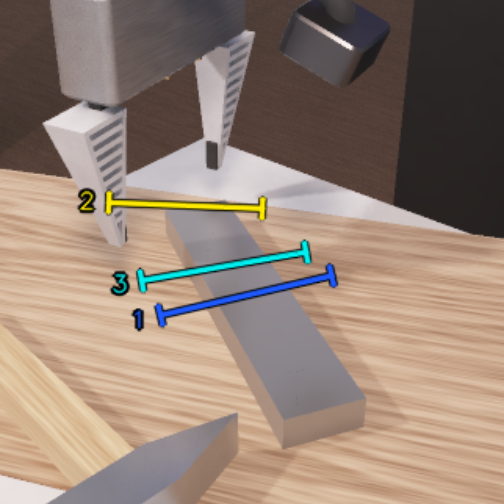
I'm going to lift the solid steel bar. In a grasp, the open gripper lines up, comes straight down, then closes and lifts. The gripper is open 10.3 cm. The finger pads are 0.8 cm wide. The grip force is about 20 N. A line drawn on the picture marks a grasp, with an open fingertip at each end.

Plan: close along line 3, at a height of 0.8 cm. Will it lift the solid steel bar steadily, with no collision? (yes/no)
no
